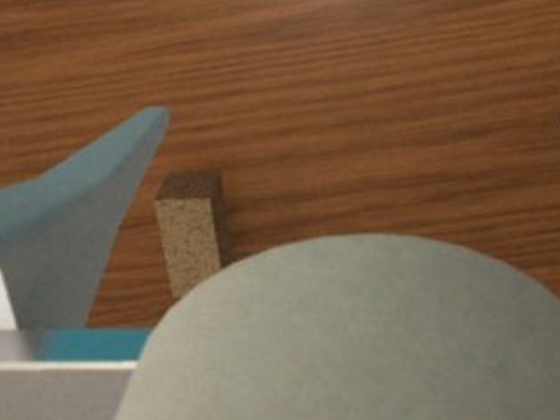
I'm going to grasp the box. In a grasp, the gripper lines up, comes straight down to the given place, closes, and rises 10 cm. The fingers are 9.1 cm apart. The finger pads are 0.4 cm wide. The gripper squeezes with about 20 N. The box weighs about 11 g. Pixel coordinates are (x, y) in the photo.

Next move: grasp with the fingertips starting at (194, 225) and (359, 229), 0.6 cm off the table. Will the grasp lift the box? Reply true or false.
false
